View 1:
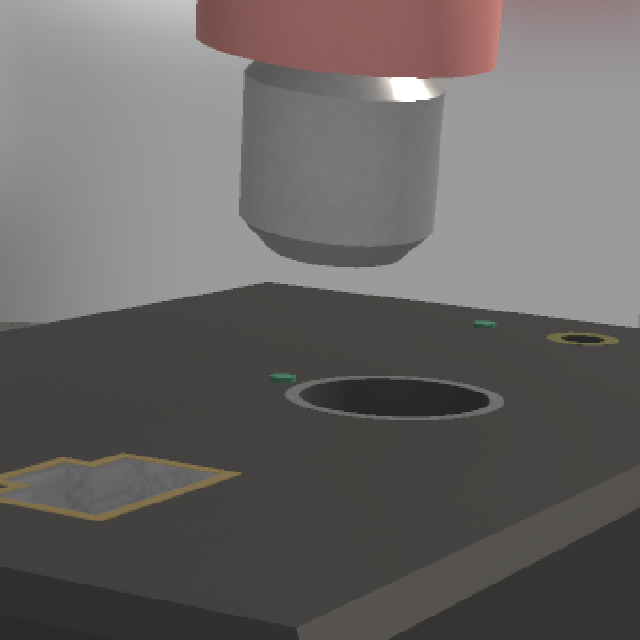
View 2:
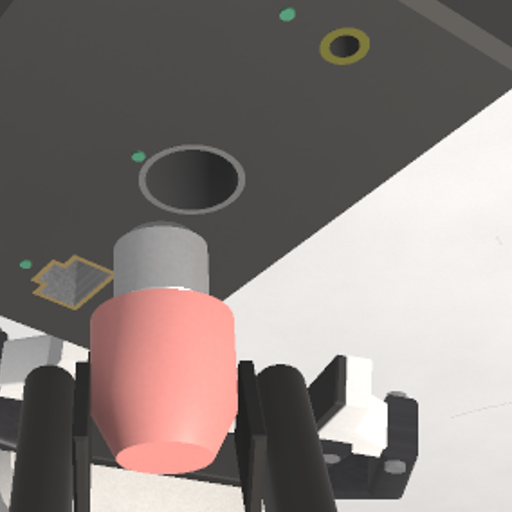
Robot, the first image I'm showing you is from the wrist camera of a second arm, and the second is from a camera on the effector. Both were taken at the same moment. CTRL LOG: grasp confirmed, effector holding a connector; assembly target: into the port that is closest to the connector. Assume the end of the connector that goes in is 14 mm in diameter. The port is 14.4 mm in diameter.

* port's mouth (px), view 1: (395, 397)
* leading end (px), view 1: (335, 249)
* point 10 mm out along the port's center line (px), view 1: (398, 262)
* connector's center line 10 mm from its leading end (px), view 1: (343, 107)
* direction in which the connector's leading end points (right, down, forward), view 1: [-0.11, 0.88, 0.46]
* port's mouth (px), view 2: (191, 180)
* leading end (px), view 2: (160, 237)
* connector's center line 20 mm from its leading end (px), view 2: (162, 359)
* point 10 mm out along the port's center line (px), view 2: (191, 231)
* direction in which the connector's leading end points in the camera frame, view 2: [0.00, -0.90, 0.44]
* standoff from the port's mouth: 10.9 mm
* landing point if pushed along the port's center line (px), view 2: (161, 182)
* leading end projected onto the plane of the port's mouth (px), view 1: (333, 397)
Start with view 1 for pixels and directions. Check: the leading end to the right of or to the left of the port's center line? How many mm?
4.6 mm left
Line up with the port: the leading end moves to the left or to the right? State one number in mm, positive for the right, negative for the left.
4.6
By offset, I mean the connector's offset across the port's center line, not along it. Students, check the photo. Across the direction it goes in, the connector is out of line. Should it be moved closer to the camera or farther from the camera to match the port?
Farther
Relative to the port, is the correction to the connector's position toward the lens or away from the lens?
Away from the lens
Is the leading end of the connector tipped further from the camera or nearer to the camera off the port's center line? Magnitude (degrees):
7° further
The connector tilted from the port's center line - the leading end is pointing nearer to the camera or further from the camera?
further
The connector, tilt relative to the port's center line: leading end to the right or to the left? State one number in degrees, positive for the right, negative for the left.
-3
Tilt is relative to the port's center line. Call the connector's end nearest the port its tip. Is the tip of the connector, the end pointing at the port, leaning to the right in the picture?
No
